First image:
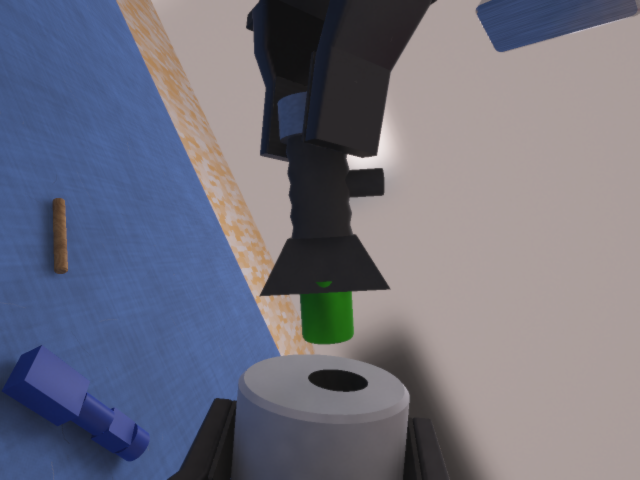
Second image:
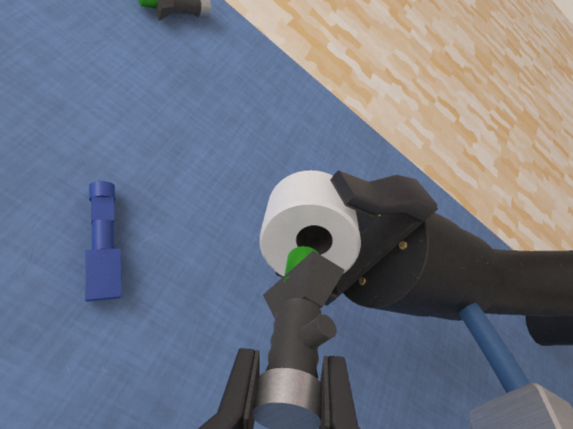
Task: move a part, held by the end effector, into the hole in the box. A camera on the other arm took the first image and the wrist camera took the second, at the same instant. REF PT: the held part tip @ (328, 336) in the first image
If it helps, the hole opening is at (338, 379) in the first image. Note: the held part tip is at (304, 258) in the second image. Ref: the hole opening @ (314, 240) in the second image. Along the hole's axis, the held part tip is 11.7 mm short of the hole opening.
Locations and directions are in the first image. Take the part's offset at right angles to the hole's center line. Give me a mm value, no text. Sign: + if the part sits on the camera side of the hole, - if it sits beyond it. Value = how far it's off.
-2

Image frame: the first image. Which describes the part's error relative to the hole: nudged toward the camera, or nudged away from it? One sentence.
It's nudged away from the camera.

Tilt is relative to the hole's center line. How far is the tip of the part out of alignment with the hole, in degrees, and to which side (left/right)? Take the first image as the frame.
7.9 degrees, right

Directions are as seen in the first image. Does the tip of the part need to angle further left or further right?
Further left

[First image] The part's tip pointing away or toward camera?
away

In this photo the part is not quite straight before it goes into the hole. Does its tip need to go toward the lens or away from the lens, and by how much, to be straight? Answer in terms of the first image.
Toward the lens, 2.9°
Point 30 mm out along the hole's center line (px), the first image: (346, 277)
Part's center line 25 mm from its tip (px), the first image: (323, 252)
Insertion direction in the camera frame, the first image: [-0.08, 1.00, 0.01]
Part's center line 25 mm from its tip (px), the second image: (299, 303)
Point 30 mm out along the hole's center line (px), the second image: (313, 282)
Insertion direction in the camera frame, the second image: [0.08, -0.50, 0.86]
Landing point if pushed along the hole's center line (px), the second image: (305, 243)
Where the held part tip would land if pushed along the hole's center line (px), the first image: (325, 375)
